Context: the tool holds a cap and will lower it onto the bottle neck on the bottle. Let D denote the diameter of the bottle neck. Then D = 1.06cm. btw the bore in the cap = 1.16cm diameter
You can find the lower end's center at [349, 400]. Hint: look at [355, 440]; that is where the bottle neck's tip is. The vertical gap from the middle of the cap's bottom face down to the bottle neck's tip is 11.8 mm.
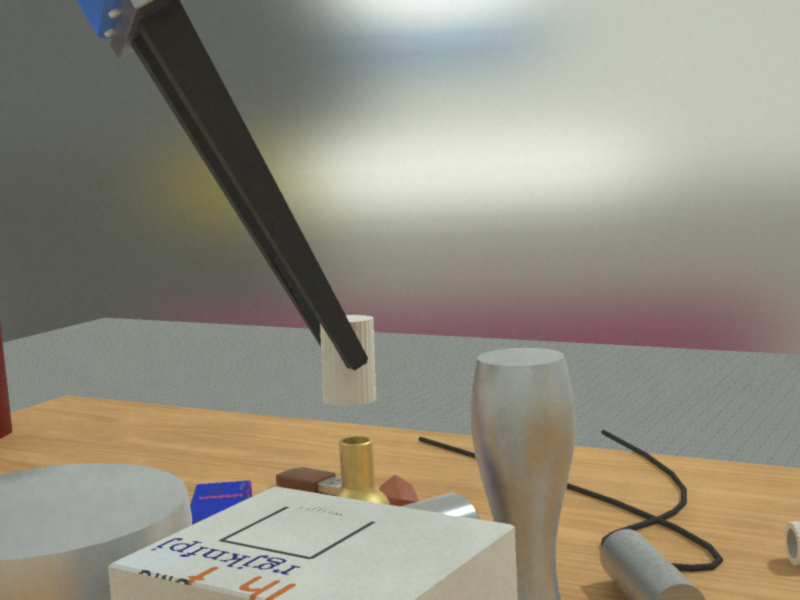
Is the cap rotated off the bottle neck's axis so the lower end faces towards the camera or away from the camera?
Towards
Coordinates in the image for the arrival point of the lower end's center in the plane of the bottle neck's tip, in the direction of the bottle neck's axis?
[351, 436]
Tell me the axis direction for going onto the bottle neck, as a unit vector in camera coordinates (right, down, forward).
[0.05, 0.99, 0.16]
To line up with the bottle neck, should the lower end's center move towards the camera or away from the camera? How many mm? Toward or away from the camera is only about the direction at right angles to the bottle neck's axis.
Towards, 5 mm
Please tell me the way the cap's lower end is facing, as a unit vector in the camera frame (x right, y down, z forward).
[0.03, 0.99, 0.12]
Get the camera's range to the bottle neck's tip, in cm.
36.1 cm
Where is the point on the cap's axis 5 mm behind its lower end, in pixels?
[349, 384]
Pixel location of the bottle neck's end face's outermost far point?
[355, 435]
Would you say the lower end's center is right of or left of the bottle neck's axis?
Left
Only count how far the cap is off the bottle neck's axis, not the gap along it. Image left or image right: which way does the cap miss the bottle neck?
Image left
